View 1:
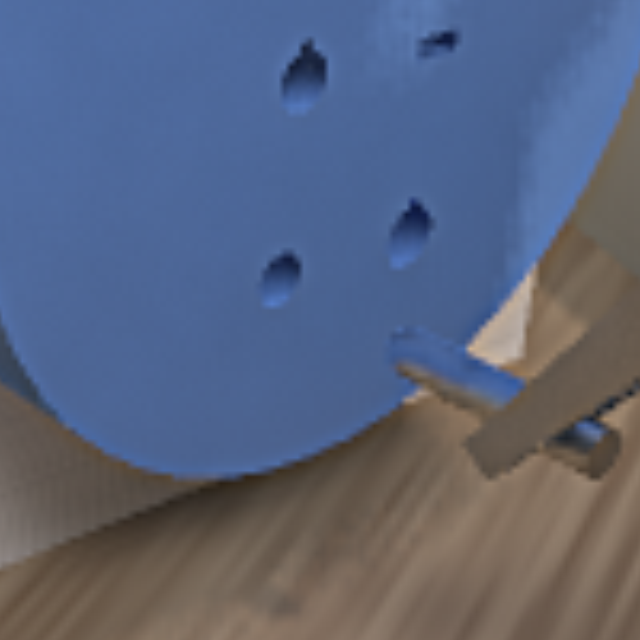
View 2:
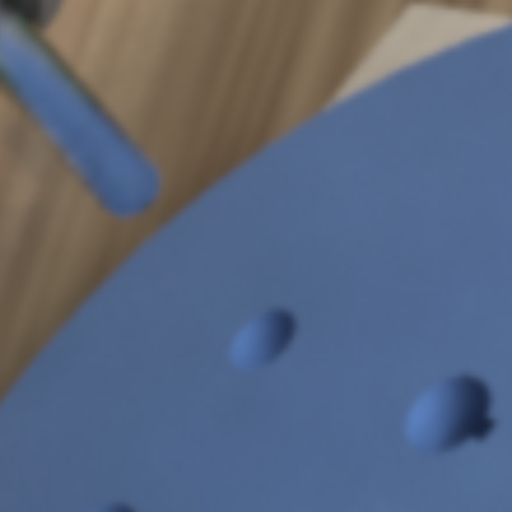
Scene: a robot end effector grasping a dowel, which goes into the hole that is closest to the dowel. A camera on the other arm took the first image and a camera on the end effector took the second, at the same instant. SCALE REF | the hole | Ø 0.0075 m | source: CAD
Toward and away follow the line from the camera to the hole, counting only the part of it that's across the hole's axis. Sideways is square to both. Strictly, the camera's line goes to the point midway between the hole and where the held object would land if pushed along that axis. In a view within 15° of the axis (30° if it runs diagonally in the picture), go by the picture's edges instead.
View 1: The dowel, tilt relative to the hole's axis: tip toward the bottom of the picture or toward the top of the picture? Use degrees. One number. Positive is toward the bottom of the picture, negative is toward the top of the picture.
0
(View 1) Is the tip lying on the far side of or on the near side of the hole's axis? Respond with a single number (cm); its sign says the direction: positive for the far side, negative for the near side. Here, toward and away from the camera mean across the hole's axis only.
0.0
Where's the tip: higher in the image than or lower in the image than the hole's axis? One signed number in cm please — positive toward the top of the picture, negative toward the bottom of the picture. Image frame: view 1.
0.0
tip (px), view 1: (393, 341)
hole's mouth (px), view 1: (280, 280)
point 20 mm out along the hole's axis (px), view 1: (393, 340)
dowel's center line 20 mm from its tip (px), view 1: (516, 407)
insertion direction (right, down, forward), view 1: [-0.65, -0.39, 0.66]
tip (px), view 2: (144, 203)
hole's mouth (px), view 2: (263, 339)
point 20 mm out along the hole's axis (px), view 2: (144, 205)
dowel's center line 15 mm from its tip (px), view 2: (48, 94)
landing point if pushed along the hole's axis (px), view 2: (263, 338)
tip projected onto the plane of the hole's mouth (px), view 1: (279, 280)
